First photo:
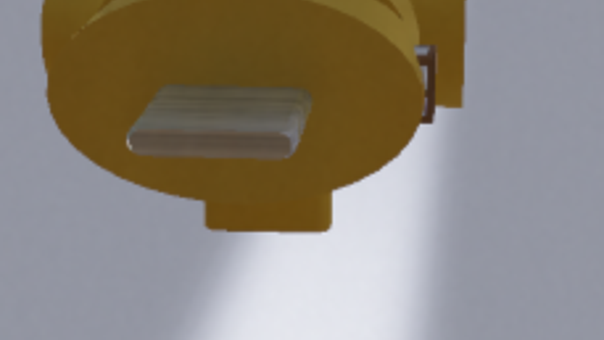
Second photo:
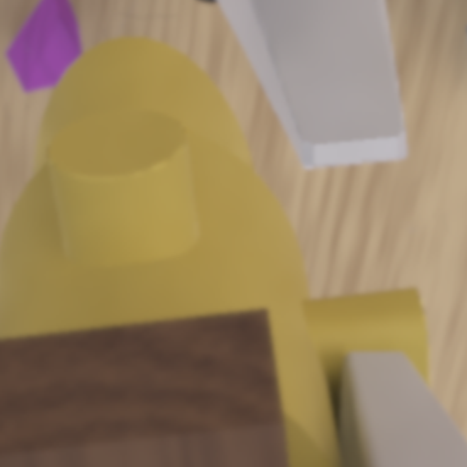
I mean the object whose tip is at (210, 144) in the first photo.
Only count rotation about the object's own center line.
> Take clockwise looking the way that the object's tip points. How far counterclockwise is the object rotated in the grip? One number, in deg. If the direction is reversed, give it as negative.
6.0
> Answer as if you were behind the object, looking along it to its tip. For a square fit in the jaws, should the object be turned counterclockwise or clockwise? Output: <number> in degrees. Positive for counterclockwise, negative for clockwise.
-6.0
